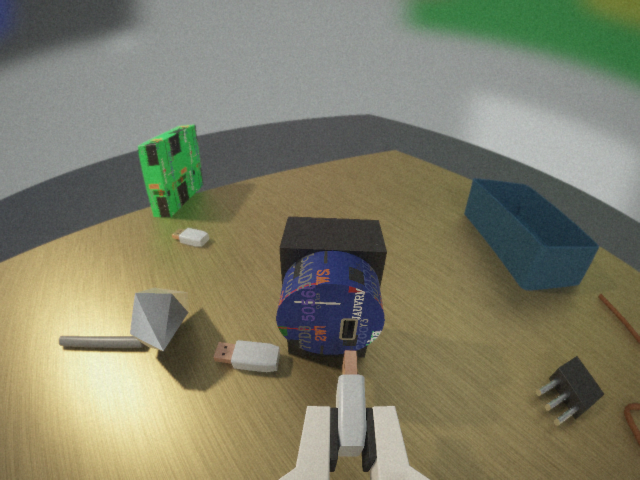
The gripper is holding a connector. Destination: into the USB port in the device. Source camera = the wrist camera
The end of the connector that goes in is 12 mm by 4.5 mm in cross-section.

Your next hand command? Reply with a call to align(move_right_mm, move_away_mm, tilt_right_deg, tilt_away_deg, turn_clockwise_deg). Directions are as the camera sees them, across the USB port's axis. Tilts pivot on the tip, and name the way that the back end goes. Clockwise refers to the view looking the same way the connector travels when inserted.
align(0.0, -0.1, 0, 0, 0)
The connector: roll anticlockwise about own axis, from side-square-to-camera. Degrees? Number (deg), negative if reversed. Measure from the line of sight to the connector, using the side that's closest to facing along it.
-6.0
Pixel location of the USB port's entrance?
(348, 329)
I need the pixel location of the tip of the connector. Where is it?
(349, 358)
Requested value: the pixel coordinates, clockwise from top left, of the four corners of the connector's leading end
(344, 350), (356, 350), (353, 366), (342, 366)
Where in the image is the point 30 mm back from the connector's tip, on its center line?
(350, 429)
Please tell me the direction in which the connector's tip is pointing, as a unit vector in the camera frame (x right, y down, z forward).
[0.05, -0.55, 0.84]
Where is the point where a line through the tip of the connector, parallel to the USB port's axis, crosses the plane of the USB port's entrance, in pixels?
(348, 329)
